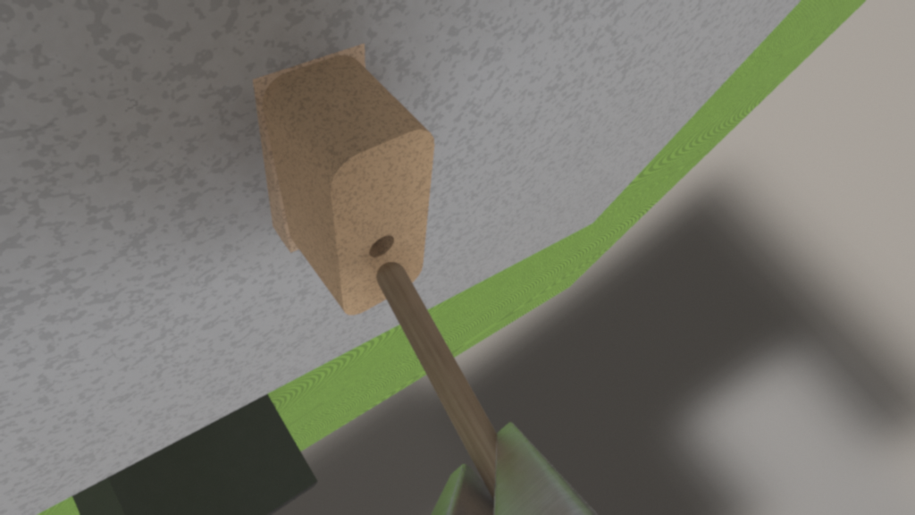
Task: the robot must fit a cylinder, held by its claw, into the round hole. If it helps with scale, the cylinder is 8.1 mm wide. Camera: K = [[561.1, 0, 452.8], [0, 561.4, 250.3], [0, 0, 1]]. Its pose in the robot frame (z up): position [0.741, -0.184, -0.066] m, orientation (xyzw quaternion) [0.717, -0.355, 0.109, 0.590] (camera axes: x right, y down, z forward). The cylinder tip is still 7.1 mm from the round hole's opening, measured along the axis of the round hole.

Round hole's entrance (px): x=381, y=246
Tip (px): x=384, y=264
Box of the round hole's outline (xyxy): [369, 235, 394, 257]
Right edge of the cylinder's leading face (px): x=390, y=261
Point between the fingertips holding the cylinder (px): x=498, y=467
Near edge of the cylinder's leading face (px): x=383, y=262
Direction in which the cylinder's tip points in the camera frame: [-0.49, -0.81, 0.34]
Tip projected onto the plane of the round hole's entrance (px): x=370, y=247
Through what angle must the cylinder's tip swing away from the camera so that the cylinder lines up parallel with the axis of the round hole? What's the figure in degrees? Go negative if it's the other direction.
7
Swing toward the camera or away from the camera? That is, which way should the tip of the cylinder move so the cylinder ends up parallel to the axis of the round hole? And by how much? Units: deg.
7 degrees away
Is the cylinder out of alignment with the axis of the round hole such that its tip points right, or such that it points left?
Right
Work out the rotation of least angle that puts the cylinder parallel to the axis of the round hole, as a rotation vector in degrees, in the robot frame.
[-3, 11, -1]
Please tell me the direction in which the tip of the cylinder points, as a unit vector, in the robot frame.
[0.07, -0.08, -0.99]
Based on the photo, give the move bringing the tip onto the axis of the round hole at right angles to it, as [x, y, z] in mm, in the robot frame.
[1.2, -4.1, 0.4]
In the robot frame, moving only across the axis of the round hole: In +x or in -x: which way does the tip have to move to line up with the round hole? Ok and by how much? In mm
1 mm +x
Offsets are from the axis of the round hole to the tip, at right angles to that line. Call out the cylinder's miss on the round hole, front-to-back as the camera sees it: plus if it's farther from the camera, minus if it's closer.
-3 mm
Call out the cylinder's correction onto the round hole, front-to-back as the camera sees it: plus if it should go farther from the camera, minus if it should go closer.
+3 mm
